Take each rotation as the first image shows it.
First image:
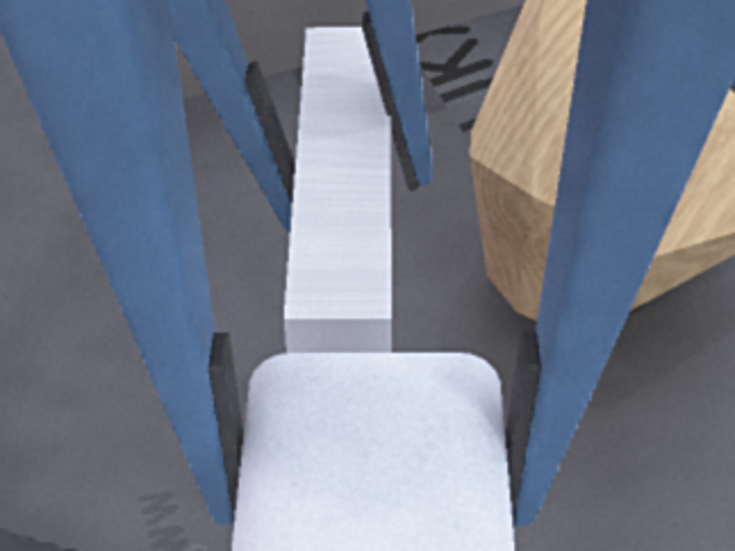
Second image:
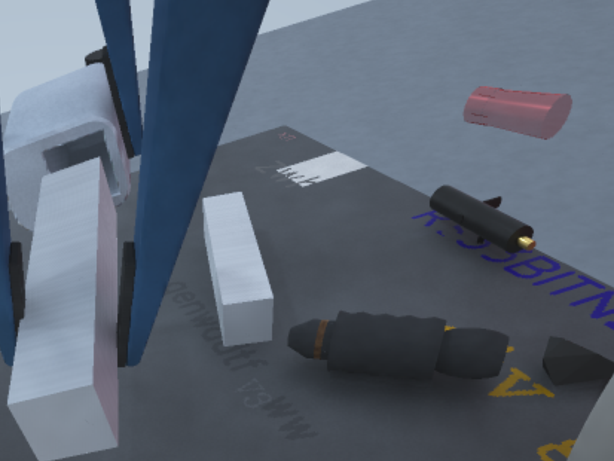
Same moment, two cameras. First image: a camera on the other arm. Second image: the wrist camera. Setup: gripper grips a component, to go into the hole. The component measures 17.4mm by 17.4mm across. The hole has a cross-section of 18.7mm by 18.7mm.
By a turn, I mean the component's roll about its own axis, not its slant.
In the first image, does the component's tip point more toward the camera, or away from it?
toward

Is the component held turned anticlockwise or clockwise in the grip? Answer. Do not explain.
clockwise
